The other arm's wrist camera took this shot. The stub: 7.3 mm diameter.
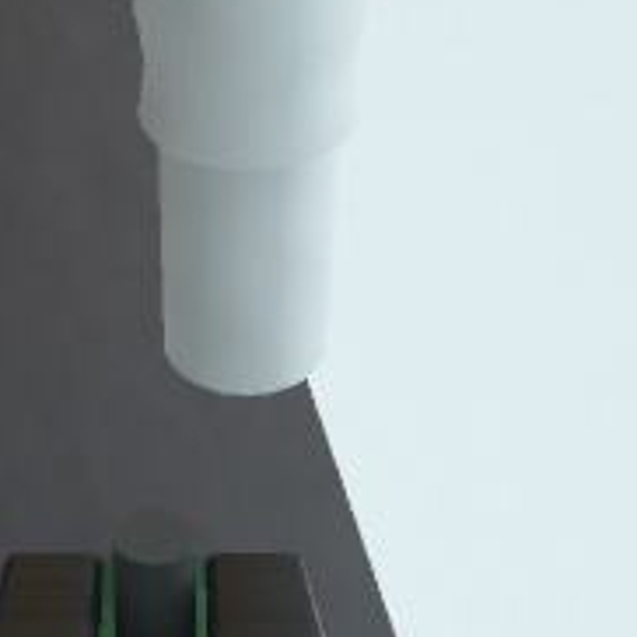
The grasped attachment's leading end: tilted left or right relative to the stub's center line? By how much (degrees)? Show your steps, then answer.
Leading end at [245, 344]
20 mm back along its center line: [249, 113]
If it were straight, that would be at [257, 109]
The difference has a component of 8.2 px left
At about 14.55 px/mm, that's 8.2 / 14.55 = 0.6 mm
Its tail end leans asin(0.6 / 20) = 2° that way, so its leading end points right
Answer: Right, 2 degrees

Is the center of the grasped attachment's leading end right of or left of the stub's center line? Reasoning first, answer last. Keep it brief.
Leading end at [245, 344], stub at [153, 535]
Gap along the axis ≈ 21.8 mm
Pushed straight on, it lands at [235, 546]
Its miss has a component of 81.9 px right
Scale that way ≈ 11.38 px/mm
Offset = 81.9 / 11.38 = 7.2 mm
Answer: Right

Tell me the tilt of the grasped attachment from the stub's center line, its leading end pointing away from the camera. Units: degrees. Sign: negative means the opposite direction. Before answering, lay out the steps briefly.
Leading end at [245, 344]
20 mm back along its center line: [249, 113]
If it were straight, that would be at [257, 109]
The difference has a component of 4.6 px towards the camera
At about 7.48 px/mm, that's 4.6 / 7.48 = 0.6 mm
Its tail end leans asin(0.6 / 20) = 2° that way, so its leading end points away from the camera
Answer: 2
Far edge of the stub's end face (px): [155, 507]
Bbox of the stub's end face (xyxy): [112, 507, 194, 564]
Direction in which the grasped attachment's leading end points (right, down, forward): [0.03, 0.66, 0.75]
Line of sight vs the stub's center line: 46 degrees
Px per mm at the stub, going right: 11.3
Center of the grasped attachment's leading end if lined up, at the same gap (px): [153, 333]
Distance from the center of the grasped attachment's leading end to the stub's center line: 7.3 mm
